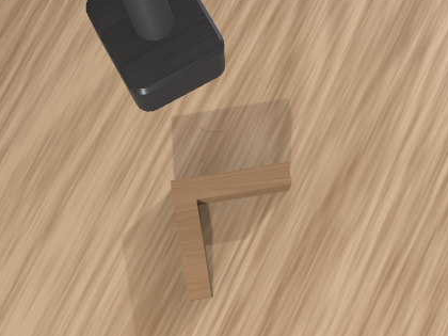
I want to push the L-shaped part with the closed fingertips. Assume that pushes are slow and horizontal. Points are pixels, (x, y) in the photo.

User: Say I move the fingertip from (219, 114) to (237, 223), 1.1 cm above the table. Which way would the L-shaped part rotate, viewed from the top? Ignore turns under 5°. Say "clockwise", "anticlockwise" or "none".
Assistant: clockwise
